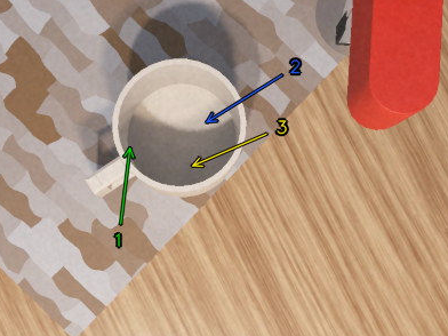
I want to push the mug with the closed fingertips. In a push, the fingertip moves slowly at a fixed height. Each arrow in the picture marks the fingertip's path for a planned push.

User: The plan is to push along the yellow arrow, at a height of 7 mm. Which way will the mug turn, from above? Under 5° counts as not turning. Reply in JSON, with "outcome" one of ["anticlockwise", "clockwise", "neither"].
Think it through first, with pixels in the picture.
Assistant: The push goes from [266, 133] to [192, 165].
In the picture, it goes mostly left.
The center of mass is at [173, 137]. Projected to the push's height, it's at [174, 141].
The push's line passes below the center of mass.
Pushing left, below the center of mass, turns it clockwise.
Answer: {"outcome": "clockwise"}
